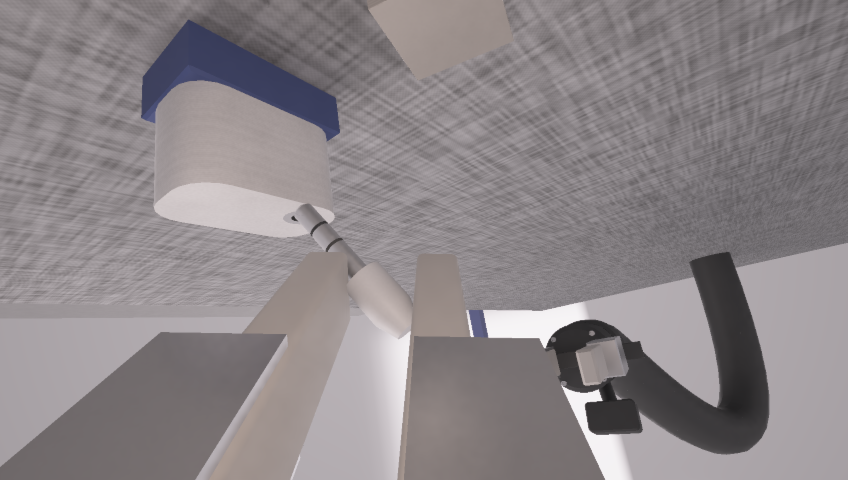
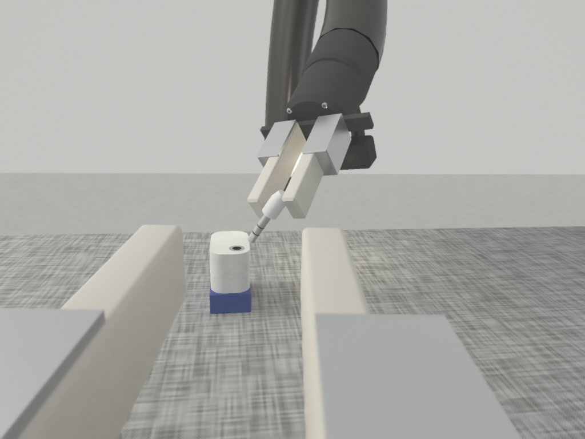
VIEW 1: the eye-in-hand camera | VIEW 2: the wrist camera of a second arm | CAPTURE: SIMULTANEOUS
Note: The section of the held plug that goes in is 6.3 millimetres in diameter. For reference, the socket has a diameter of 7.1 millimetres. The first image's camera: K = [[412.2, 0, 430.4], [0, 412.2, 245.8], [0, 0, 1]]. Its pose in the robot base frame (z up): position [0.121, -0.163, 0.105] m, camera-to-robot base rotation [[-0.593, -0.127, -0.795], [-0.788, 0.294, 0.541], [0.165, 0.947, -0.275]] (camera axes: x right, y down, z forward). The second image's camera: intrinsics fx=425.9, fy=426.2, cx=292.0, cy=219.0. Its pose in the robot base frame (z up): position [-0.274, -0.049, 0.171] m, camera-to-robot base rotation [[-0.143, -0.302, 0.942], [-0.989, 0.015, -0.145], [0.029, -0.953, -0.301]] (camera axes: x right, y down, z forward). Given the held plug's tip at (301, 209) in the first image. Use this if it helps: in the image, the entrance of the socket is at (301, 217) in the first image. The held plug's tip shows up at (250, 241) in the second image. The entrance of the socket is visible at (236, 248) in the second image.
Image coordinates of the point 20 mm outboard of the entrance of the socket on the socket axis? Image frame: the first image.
(306, 273)

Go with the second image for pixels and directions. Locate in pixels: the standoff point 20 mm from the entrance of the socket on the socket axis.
(236, 223)

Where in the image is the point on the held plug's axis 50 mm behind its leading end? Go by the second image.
(283, 194)

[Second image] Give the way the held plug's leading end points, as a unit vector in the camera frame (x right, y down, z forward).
[-0.53, 0.72, 0.45]

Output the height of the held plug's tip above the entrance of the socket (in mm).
2.6 mm

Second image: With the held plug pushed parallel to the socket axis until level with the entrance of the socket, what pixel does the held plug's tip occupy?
(250, 244)

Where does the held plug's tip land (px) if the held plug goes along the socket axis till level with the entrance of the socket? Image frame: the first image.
(300, 201)

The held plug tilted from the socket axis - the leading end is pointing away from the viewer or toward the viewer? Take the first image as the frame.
Away

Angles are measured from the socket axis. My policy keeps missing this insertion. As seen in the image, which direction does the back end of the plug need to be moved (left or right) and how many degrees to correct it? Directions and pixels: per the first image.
Left, 31 degrees

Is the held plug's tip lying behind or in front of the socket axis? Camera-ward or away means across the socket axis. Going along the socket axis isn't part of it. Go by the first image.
In front

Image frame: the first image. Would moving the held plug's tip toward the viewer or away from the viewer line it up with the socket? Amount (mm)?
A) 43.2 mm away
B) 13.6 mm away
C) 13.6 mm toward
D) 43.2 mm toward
B
